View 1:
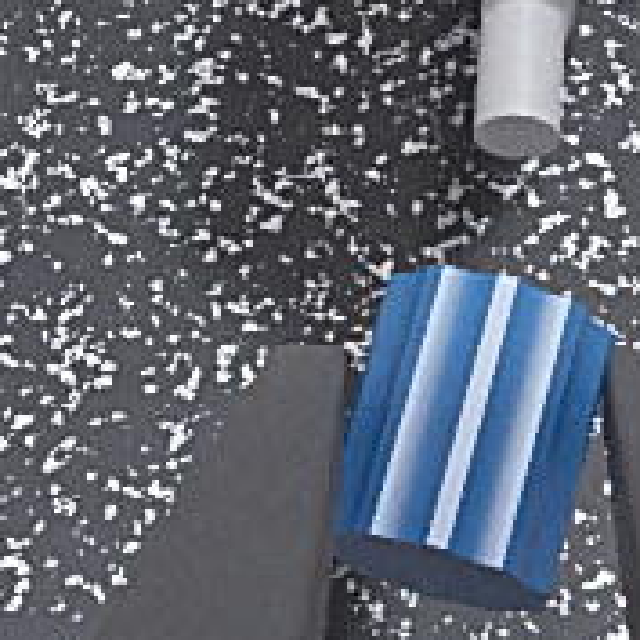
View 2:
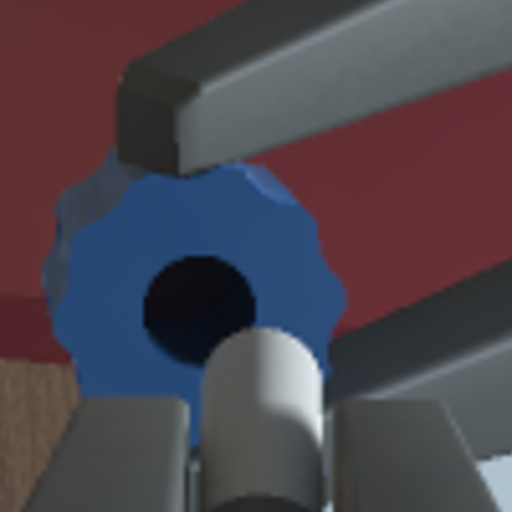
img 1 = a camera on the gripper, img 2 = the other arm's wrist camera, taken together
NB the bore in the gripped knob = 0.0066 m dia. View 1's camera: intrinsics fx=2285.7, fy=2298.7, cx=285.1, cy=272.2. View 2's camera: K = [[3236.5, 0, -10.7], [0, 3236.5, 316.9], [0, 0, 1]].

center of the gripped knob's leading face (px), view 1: [499, 315]
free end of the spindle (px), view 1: [516, 137]
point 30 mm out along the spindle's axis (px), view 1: [494, 534]
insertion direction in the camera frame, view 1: [0.09, -0.90, 0.44]
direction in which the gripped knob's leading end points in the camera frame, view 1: [0.27, -0.91, 0.31]
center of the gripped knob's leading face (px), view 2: [199, 311]
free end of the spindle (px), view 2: [261, 382]
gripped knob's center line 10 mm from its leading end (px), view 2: [185, 285]
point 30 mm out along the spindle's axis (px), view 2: [262, 205]
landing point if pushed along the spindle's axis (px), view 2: [194, 391]
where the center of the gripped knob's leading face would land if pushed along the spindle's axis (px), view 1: [508, 161]

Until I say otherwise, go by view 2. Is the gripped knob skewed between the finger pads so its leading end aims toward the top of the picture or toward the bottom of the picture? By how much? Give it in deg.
14 degrees up

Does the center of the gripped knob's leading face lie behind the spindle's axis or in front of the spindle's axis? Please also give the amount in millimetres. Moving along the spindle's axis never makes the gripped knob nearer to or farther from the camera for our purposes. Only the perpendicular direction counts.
0.6 mm behind

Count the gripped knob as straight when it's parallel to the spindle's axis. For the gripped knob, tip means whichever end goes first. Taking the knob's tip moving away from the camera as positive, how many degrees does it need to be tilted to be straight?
11°

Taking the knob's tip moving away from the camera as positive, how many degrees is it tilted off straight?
-11°

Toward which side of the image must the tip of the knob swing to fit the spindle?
Left

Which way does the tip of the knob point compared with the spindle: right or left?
Right
